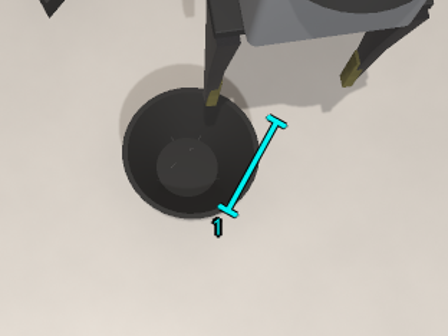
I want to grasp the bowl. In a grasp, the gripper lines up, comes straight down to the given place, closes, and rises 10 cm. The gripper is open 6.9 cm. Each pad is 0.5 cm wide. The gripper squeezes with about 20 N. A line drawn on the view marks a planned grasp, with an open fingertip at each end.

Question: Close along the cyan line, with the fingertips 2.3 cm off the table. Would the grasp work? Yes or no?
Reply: No
